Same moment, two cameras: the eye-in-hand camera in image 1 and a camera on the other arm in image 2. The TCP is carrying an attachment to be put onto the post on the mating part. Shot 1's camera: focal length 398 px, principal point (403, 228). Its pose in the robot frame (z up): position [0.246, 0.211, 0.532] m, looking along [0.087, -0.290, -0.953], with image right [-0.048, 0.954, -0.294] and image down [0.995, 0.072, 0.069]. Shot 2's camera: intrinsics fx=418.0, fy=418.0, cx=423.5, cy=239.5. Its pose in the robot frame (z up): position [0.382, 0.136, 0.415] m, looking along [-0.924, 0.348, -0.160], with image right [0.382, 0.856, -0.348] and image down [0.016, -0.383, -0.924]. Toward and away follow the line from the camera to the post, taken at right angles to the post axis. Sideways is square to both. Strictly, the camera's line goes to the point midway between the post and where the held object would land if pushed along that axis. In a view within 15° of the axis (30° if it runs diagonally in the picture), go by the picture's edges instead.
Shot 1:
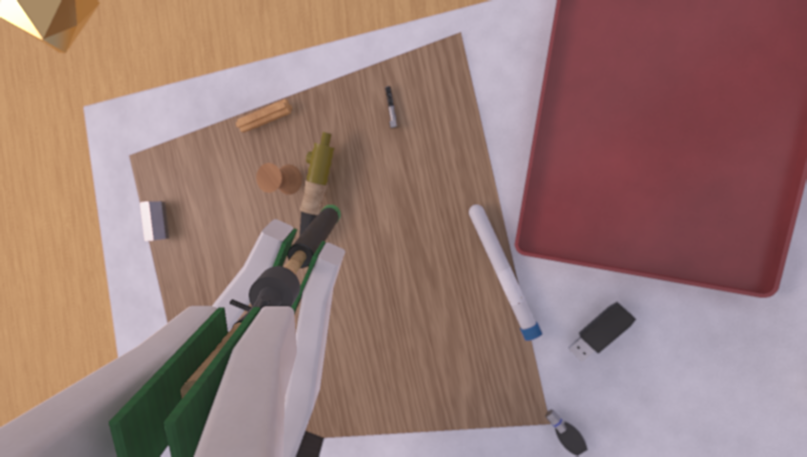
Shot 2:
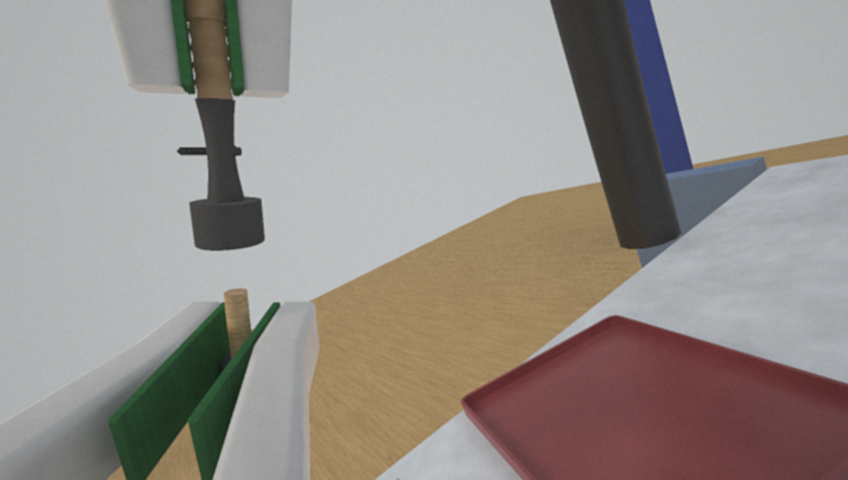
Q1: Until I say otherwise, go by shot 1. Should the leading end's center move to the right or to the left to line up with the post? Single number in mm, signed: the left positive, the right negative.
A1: +0.2
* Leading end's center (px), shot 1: (279, 285)
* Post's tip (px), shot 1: (288, 272)
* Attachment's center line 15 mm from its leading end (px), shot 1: (264, 305)
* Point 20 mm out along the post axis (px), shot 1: (271, 296)
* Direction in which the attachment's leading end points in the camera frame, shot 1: [0.01, -0.28, 0.96]
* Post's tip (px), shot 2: (235, 291)
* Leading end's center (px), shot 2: (231, 243)
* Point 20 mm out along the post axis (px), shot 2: (226, 205)
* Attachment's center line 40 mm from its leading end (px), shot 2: (209, 50)
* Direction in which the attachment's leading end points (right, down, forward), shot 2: [0.00, 0.97, 0.23]
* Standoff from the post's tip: 11.5 mm
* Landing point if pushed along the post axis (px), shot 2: (236, 291)
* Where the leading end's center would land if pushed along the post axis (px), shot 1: (289, 272)
